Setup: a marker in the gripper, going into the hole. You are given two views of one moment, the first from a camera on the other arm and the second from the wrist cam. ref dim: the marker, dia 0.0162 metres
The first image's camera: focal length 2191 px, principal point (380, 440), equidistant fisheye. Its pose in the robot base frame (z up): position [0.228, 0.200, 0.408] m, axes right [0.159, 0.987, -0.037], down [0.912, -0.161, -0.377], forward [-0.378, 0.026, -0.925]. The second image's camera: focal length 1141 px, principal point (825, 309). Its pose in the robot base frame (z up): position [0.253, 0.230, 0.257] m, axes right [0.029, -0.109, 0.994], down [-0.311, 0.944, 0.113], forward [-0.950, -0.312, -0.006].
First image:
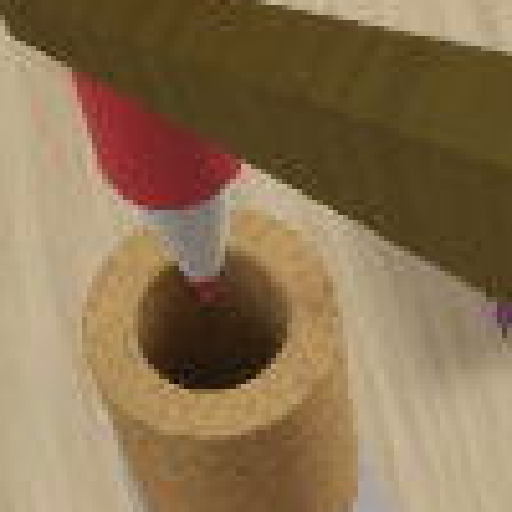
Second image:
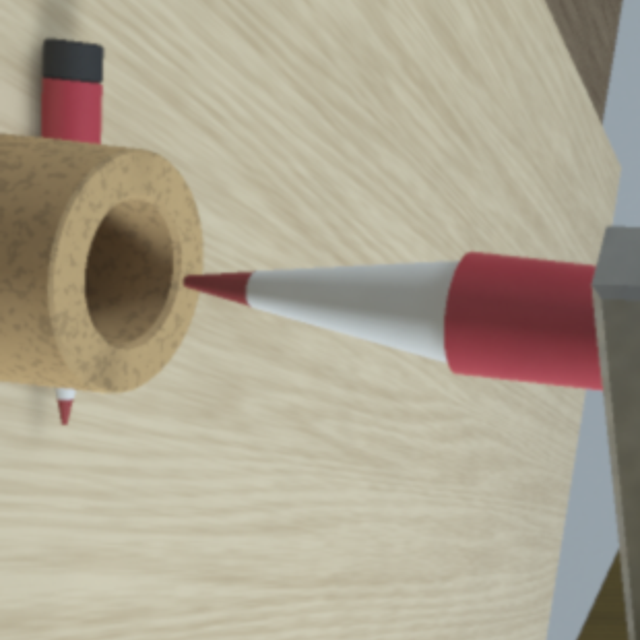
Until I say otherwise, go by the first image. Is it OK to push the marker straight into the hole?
Yes. It's lined up and straight, so slide it straight in.
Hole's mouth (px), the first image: (210, 318)
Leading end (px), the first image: (210, 296)
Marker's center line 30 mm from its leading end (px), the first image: (179, 174)
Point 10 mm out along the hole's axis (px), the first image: (201, 283)
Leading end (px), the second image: (186, 281)
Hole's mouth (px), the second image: (136, 271)
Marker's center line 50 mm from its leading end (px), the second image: (566, 324)
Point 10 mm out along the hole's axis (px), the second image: (211, 280)
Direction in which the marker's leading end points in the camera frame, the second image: [-0.99, -0.11, 0.00]
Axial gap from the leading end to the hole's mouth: 7.1 mm
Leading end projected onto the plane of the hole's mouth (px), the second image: (132, 275)
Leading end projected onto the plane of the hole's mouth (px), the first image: (216, 321)
